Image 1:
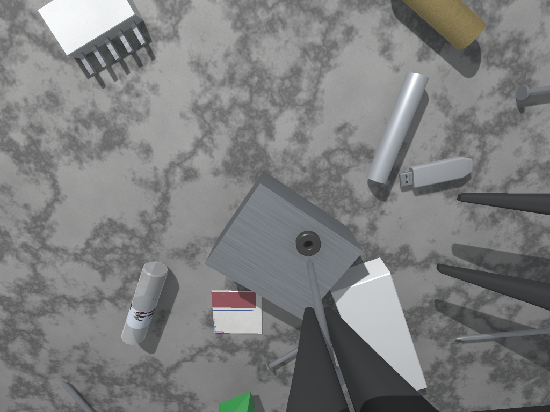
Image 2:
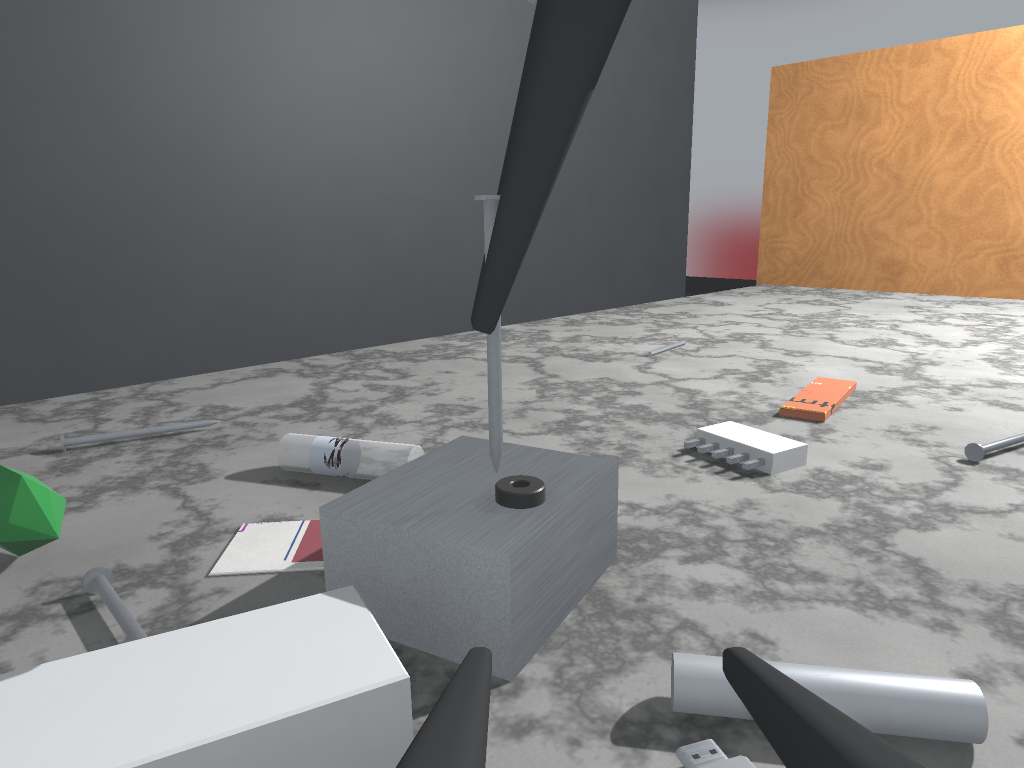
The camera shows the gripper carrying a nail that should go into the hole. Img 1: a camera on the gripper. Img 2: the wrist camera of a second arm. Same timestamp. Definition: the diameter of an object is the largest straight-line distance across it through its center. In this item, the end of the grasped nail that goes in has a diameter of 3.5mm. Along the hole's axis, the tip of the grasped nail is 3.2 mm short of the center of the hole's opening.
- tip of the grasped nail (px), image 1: [308, 258]
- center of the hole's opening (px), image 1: [308, 245]
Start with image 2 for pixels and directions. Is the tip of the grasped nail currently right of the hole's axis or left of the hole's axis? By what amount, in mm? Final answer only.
left, 5.9 mm
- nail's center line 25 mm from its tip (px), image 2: [494, 376]
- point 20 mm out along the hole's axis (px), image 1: [312, 265]
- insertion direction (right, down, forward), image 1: [0.00, -0.31, 0.95]
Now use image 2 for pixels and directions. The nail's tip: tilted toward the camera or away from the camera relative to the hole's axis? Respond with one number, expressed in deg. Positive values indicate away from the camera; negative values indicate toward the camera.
0
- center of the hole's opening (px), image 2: [520, 483]
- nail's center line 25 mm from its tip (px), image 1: [314, 288]
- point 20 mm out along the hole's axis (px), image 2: [519, 408]
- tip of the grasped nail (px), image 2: [496, 473]
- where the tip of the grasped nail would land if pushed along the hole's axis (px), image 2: [496, 484]
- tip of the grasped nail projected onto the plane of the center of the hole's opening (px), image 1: [308, 255]
